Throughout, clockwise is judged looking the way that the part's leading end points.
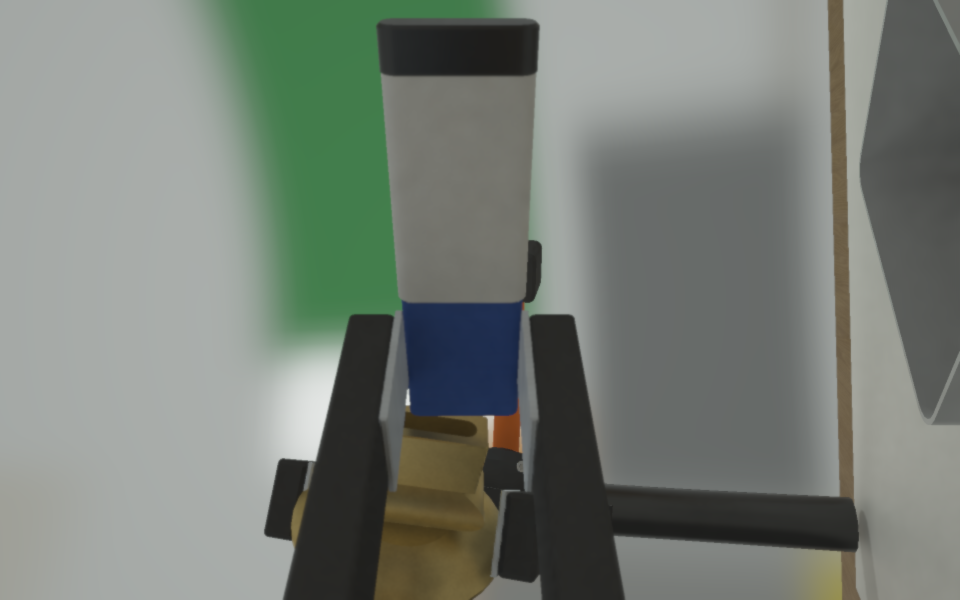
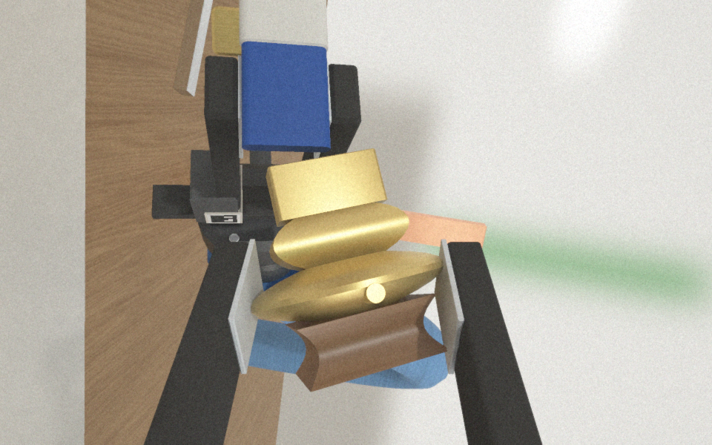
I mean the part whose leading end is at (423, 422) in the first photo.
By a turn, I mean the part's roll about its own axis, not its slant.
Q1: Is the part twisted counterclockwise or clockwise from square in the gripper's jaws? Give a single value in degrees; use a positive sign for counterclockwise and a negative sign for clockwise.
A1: -14

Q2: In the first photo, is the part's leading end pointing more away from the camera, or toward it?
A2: toward

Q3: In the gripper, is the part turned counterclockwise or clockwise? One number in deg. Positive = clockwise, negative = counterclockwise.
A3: 14
